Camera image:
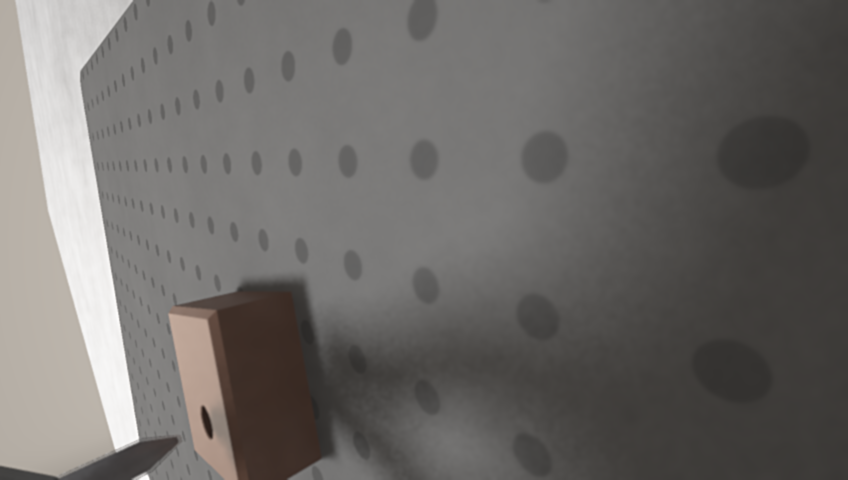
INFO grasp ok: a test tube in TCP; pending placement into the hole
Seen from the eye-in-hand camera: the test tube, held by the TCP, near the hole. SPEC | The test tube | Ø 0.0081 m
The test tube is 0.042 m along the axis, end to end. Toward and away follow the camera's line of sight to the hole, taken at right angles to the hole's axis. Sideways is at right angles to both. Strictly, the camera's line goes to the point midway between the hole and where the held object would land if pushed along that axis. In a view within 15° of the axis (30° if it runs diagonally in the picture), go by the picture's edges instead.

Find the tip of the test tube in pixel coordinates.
[180, 438]
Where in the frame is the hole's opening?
[206, 422]
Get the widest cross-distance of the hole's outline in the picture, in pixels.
35 px
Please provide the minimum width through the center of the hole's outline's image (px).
8 px
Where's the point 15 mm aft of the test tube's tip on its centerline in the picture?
[105, 474]
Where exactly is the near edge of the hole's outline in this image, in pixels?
[210, 420]
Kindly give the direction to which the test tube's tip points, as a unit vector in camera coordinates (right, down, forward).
[0.62, -0.15, 0.77]
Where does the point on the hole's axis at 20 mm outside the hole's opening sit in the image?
[110, 463]
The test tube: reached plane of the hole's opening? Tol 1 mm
No
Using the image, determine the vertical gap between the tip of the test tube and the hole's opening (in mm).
6 mm
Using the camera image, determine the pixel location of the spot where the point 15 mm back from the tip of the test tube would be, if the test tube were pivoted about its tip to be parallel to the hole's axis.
[103, 471]
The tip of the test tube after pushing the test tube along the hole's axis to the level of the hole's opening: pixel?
[208, 426]
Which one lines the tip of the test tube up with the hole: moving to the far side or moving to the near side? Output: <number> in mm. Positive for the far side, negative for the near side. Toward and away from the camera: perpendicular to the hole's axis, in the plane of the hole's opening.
1
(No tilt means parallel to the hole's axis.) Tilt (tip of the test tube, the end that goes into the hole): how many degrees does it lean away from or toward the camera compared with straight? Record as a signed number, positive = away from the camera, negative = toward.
5.3°
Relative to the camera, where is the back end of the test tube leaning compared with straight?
Toward the camera
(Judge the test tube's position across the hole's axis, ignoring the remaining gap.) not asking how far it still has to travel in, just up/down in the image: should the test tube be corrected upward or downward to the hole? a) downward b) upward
b
